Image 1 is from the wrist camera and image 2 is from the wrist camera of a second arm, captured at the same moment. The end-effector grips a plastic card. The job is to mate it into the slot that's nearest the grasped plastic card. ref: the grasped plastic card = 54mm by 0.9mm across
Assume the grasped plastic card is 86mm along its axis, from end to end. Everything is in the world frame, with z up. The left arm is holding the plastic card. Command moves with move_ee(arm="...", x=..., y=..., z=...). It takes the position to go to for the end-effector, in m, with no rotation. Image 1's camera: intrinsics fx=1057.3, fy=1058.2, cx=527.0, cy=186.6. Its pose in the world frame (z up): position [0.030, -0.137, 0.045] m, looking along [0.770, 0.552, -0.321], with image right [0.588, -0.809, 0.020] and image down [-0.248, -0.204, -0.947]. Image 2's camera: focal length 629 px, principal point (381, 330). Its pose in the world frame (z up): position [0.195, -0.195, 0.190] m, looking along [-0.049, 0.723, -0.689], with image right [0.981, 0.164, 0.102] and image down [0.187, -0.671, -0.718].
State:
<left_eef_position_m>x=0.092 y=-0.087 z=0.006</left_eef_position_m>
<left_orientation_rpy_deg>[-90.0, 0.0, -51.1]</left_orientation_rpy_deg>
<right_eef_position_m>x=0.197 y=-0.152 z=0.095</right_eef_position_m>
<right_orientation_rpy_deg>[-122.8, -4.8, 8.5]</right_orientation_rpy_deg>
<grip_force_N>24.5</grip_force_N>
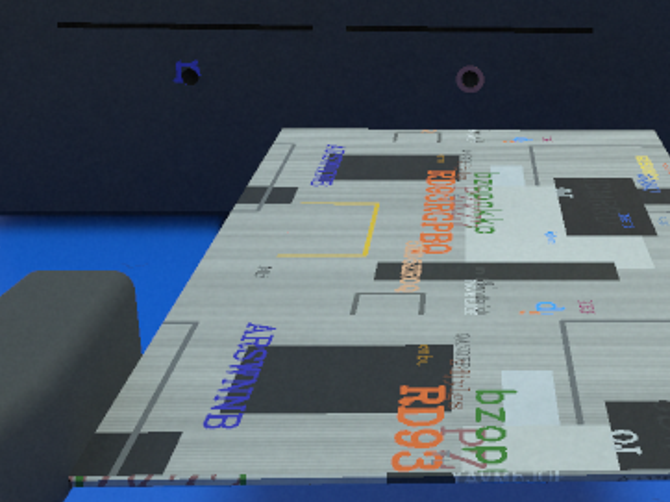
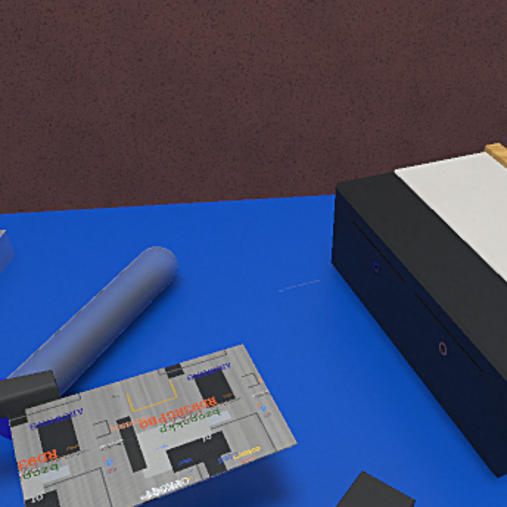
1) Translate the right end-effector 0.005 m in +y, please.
move_ee(arm="right", x=0.197, y=-0.147, z=0.095)

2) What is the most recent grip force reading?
24.5 N

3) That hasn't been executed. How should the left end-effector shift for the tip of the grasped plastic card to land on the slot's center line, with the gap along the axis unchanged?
move_ee(arm="left", x=0.092, y=-0.087, z=0.006)
